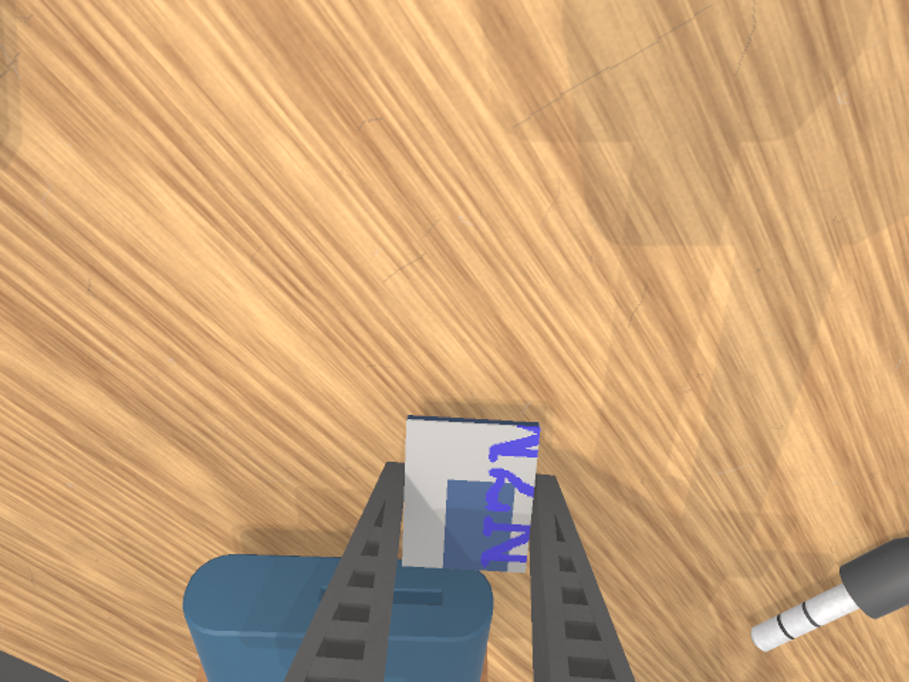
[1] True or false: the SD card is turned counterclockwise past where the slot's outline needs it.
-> False

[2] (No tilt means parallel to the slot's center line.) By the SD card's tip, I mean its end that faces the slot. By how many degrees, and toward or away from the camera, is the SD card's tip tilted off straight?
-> 20 degrees, toward the camera.

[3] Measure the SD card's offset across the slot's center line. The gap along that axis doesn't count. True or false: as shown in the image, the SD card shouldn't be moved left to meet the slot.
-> False
